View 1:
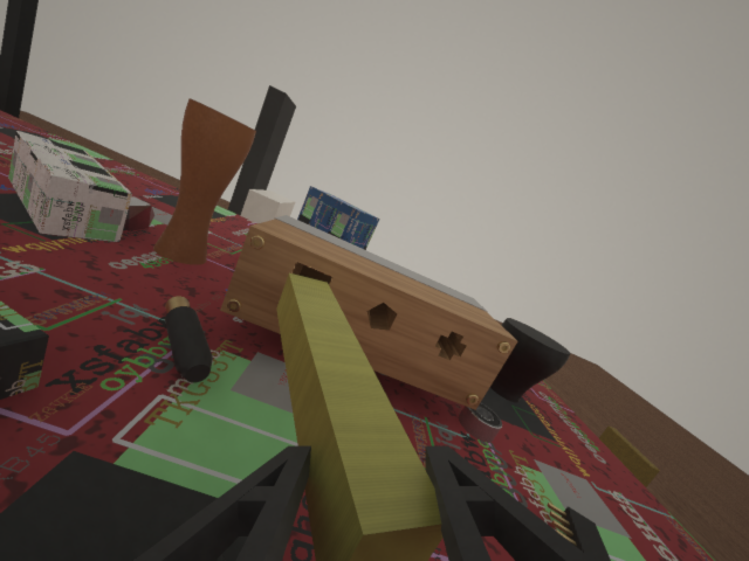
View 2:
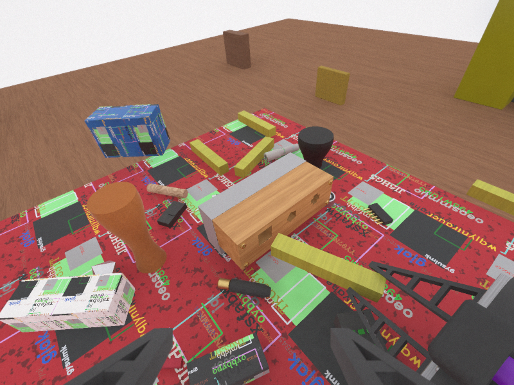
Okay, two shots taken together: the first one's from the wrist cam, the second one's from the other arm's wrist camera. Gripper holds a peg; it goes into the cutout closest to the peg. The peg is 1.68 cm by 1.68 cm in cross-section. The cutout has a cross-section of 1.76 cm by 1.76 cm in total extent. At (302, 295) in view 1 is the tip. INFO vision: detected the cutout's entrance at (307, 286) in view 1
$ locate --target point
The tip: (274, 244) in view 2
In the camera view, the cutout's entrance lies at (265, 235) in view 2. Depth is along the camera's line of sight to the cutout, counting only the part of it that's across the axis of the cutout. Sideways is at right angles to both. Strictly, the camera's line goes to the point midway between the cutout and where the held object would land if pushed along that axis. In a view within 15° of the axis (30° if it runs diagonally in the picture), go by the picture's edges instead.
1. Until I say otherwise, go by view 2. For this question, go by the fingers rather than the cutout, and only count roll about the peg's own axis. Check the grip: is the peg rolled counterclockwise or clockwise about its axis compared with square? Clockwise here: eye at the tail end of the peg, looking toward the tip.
Clockwise

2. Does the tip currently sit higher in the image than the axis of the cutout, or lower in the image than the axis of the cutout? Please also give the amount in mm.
0 mm

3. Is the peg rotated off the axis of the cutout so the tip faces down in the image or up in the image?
Down

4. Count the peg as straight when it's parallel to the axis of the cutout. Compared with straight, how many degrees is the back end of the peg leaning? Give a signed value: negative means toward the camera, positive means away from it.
+10°

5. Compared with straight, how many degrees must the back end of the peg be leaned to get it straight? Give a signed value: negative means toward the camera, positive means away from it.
-10°

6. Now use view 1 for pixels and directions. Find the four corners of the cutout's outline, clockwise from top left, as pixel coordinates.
(296, 262), (332, 277), (318, 309), (283, 295)

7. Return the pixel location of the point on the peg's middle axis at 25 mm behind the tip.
(312, 326)

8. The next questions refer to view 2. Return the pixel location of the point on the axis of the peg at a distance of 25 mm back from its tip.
(298, 254)

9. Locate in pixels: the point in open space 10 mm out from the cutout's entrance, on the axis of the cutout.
(272, 241)

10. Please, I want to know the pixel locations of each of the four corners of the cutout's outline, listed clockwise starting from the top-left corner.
(258, 235), (271, 225), (271, 236), (259, 246)

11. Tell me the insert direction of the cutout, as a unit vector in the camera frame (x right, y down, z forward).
[-0.65, -0.49, 0.58]

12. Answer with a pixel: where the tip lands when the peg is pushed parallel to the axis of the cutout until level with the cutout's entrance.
(265, 235)

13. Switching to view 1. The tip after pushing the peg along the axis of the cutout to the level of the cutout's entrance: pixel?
(307, 286)
